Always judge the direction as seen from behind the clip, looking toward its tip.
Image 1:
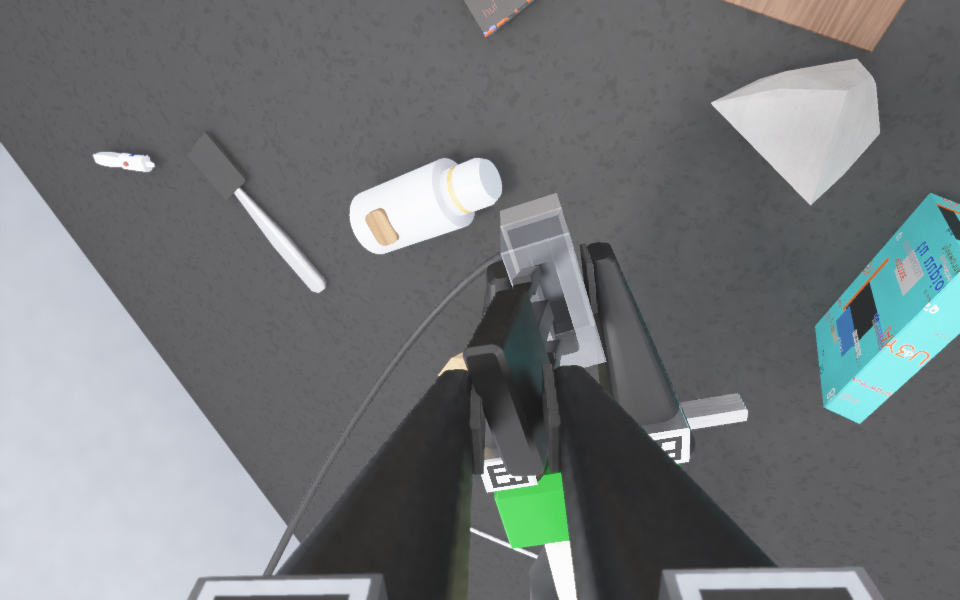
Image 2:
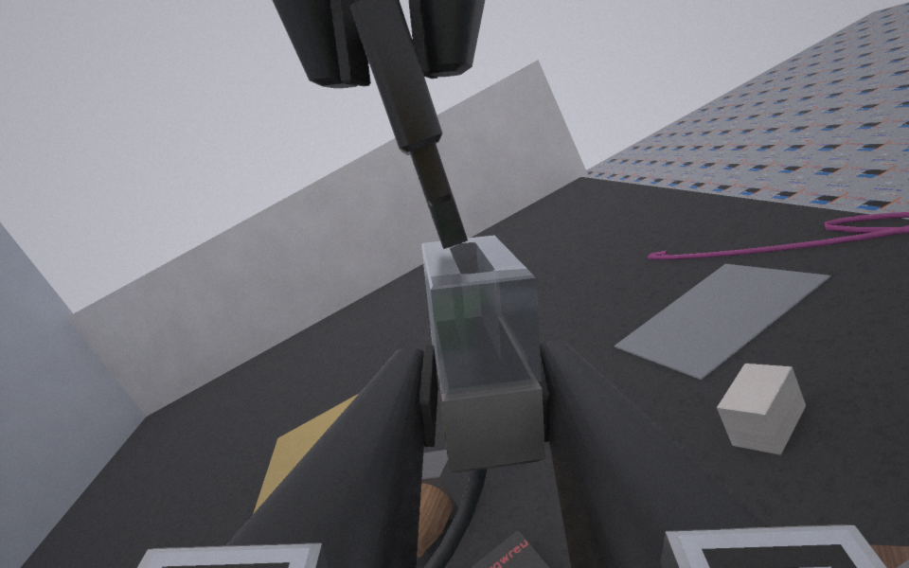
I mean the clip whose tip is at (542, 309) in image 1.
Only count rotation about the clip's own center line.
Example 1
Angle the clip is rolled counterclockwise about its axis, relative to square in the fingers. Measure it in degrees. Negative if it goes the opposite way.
15

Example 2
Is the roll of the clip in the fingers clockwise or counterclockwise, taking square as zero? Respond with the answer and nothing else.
counterclockwise
